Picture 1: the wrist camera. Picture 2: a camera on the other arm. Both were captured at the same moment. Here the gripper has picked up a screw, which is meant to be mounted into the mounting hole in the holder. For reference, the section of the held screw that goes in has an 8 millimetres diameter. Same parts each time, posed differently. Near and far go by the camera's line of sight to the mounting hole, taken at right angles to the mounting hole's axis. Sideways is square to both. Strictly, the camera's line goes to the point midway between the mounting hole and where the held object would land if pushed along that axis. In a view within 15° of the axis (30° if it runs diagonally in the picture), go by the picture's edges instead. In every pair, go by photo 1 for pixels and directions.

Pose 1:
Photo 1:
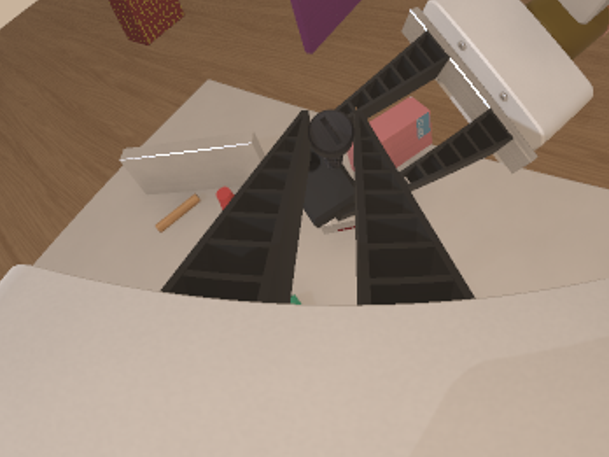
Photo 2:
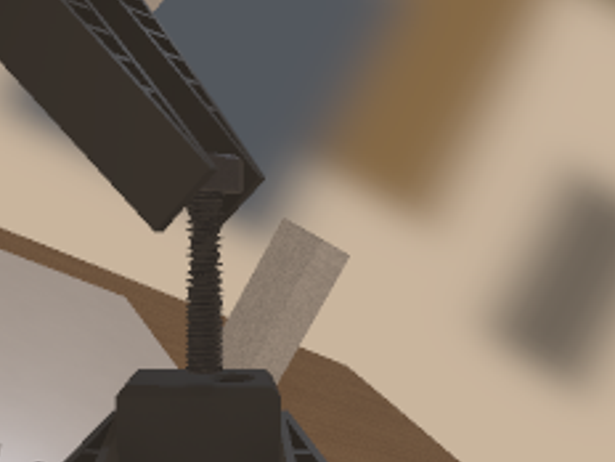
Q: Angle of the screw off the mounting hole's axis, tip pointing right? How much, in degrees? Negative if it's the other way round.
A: -0.8
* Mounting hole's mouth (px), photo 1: x=310, y=160
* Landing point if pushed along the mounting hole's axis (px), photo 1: x=333, y=161

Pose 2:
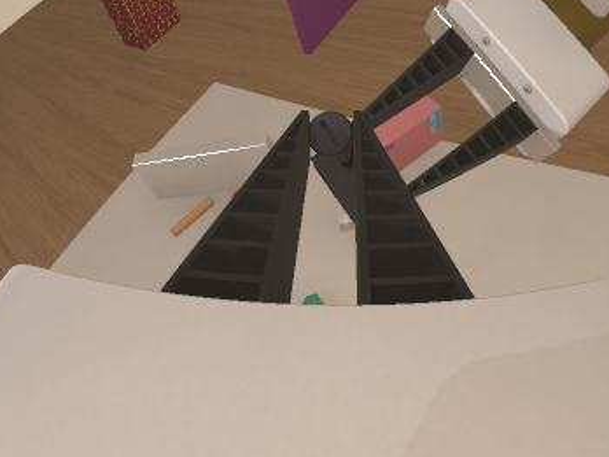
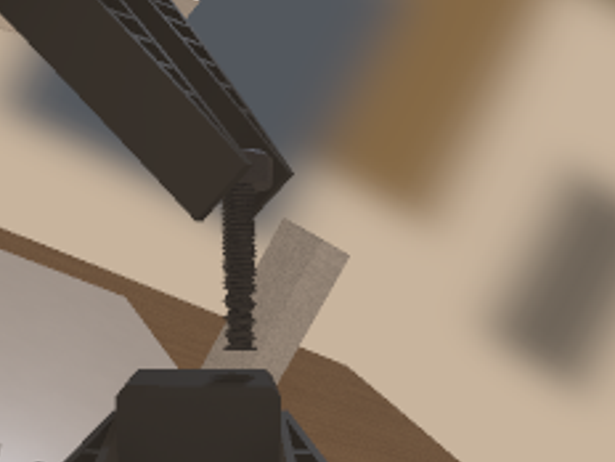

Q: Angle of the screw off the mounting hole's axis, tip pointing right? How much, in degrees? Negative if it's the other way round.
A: 4.7
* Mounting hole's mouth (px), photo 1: x=348, y=157
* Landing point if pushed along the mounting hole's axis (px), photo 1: x=342, y=156

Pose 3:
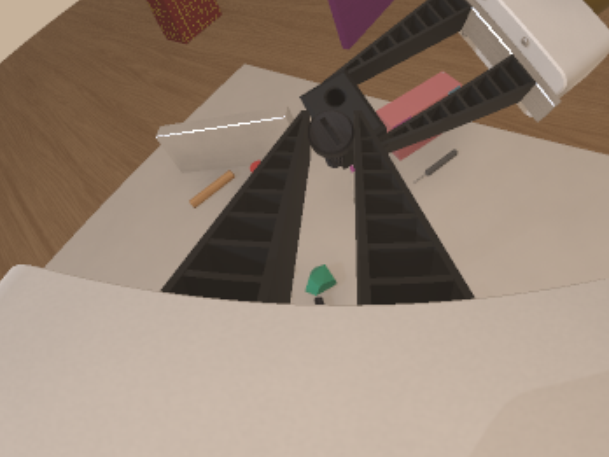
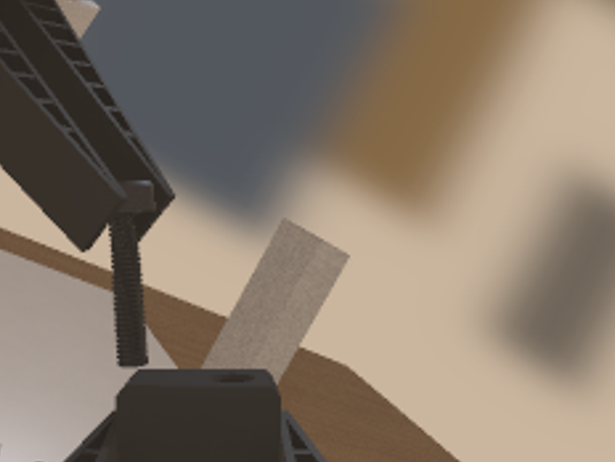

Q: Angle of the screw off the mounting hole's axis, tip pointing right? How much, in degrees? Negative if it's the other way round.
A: -4.4
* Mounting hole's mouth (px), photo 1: x=335, y=96
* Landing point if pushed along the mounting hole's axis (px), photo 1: x=334, y=159

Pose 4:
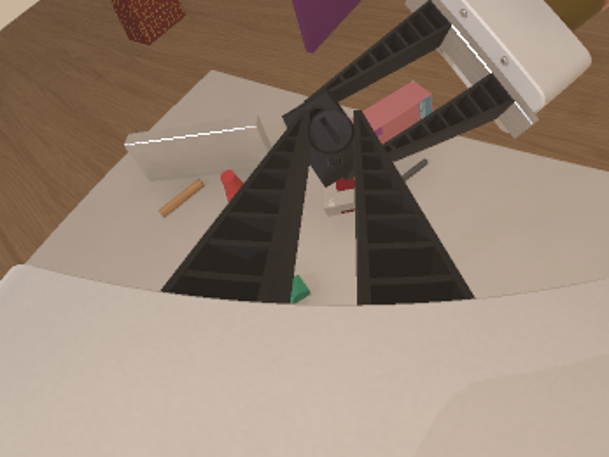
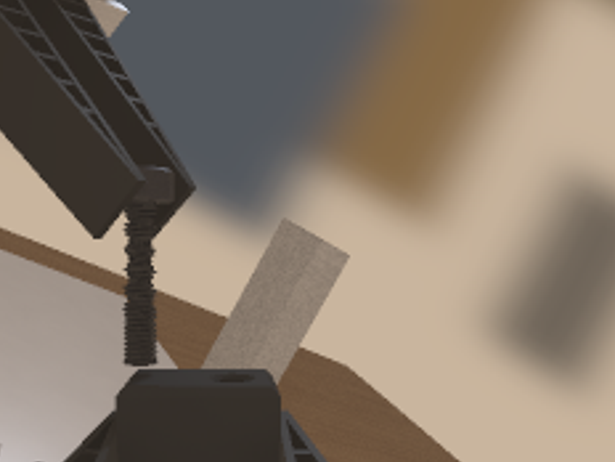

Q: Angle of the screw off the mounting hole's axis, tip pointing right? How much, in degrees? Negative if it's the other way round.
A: 0.3
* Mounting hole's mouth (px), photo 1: x=318, y=116
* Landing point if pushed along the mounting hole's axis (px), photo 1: x=335, y=160
